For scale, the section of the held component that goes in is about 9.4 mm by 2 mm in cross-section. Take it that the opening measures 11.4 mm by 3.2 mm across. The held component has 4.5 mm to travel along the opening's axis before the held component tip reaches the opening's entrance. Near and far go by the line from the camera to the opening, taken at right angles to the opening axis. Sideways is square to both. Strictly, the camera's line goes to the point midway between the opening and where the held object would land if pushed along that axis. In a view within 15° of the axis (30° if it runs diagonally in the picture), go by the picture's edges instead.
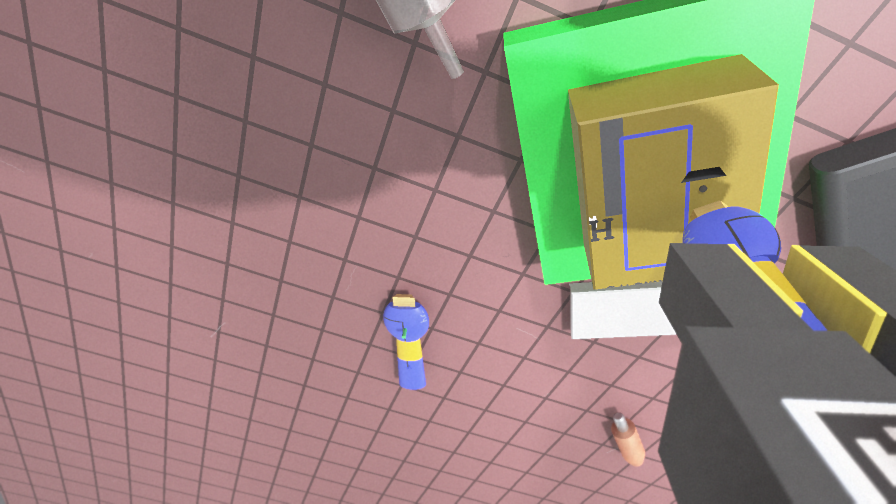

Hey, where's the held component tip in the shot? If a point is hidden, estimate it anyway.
(706, 207)
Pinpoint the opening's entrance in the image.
(703, 174)
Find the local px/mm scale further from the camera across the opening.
3.1
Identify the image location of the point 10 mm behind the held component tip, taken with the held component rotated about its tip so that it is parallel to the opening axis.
(719, 229)
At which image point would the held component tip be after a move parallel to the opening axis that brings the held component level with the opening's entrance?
(701, 198)
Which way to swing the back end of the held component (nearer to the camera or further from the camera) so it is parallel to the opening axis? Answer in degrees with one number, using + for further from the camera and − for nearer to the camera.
-3
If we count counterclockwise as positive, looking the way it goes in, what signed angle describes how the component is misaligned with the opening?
13°
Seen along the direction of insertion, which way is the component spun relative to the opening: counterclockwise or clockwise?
It's spun counterclockwise.
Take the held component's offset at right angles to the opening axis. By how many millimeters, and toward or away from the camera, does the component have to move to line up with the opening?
7 mm toward the camera.
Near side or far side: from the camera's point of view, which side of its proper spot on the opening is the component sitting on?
Far side
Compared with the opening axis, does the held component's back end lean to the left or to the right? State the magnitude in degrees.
1° right
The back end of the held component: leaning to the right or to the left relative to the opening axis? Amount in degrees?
1° right
